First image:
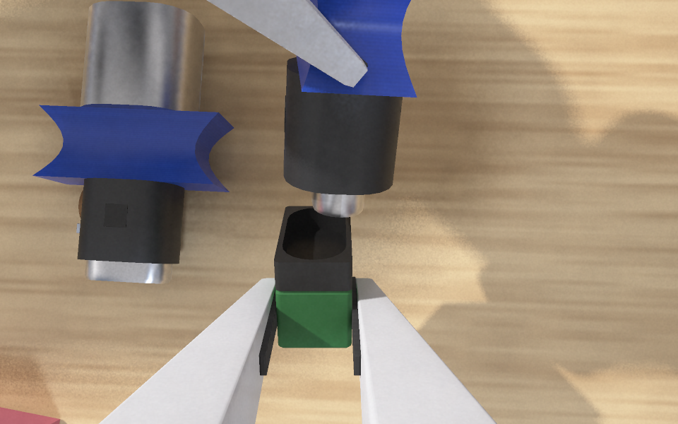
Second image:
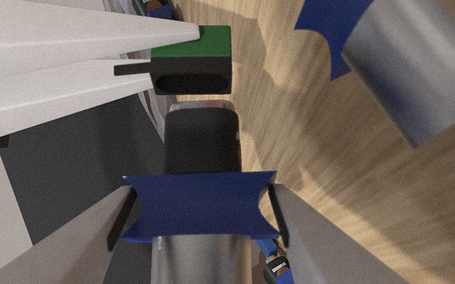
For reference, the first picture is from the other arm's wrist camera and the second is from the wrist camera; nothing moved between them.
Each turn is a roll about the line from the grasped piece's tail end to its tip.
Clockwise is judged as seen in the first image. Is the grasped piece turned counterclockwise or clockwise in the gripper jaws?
counterclockwise
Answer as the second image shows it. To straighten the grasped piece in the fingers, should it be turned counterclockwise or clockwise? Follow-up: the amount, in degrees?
clockwise, 5°
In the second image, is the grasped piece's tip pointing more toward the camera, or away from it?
away
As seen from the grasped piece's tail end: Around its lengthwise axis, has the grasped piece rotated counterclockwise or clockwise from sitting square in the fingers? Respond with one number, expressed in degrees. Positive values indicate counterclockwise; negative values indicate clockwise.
5
